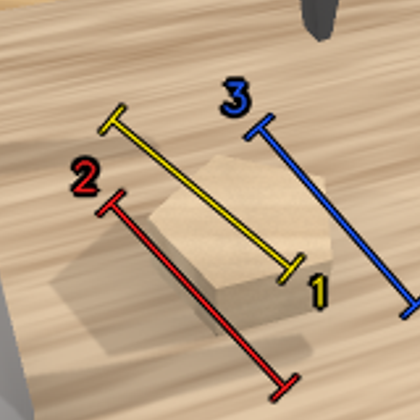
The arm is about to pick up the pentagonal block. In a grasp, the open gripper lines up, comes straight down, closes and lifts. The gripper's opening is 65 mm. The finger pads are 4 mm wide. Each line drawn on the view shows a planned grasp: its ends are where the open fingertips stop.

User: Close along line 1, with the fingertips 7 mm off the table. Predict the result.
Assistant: A finger hits the pentagonal block on the way in.
